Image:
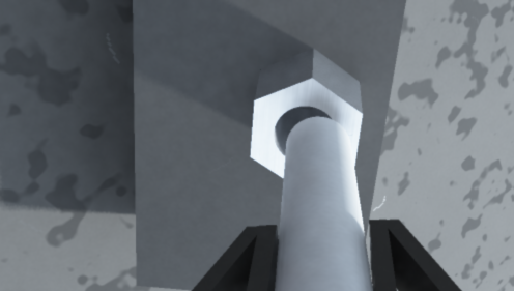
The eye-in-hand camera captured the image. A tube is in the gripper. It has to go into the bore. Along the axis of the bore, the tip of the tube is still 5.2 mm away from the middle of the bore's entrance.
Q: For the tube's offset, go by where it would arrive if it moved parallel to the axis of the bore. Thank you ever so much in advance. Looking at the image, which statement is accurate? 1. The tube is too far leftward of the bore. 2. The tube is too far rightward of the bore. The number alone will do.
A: 2

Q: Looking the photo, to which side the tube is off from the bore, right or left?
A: Right

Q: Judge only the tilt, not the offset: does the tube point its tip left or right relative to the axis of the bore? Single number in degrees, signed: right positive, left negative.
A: -1

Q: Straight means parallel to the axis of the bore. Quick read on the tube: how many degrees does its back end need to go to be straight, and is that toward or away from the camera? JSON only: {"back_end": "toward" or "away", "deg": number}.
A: {"back_end": "away", "deg": 7}

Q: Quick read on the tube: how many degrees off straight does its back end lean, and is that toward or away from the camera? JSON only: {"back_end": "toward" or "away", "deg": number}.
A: {"back_end": "toward", "deg": 7}

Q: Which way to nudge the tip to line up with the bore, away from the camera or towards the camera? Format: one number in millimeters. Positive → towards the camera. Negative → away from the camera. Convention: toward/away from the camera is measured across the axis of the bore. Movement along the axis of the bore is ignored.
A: -0.6

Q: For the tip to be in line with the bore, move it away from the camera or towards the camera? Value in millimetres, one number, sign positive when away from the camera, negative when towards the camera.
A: +0.6

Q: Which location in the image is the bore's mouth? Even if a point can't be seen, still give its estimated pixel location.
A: (305,135)

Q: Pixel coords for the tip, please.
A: (318,148)

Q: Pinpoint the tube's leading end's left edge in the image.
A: (286,146)

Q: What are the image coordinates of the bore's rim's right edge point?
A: (337,137)

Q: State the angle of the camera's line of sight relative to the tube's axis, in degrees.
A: 18 deg

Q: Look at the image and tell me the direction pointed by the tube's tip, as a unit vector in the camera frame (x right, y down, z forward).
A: [-0.10, -0.44, 0.89]

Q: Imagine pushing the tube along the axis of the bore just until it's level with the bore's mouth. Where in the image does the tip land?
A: (318,132)

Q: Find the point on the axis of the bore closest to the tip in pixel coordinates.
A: (305,150)
